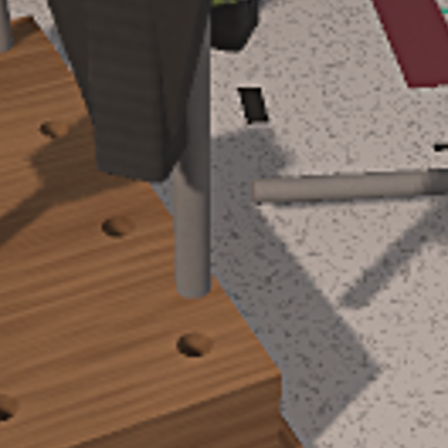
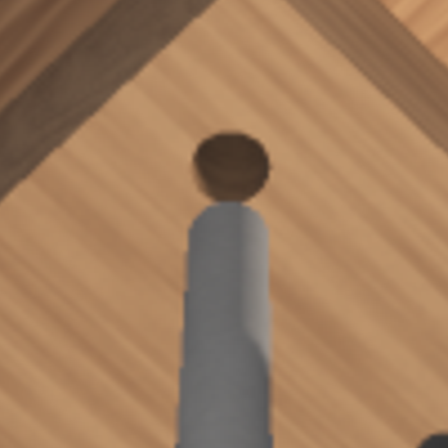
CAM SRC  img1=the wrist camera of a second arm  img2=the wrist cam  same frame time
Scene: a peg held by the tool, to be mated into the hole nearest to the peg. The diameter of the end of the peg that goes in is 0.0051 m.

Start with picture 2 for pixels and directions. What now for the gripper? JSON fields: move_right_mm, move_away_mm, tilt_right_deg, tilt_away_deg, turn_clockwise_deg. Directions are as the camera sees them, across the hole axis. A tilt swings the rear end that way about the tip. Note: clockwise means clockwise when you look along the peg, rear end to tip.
{"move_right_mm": 0.0, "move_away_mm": 0.0, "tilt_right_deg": 0, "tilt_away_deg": 0, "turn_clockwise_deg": 0}
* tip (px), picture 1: (193, 290)
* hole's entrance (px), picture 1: (194, 344)
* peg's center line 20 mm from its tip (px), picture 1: (191, 178)
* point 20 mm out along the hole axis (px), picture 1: (192, 242)
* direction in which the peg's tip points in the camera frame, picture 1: [-0.01, 0.68, 0.73]
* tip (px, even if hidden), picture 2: (228, 234)
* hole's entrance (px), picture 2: (230, 167)
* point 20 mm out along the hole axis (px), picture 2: (228, 294)
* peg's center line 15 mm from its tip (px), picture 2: (226, 339)
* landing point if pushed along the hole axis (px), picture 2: (229, 167)
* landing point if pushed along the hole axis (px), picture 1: (194, 344)
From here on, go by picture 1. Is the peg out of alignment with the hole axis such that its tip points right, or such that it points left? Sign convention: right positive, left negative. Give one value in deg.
0
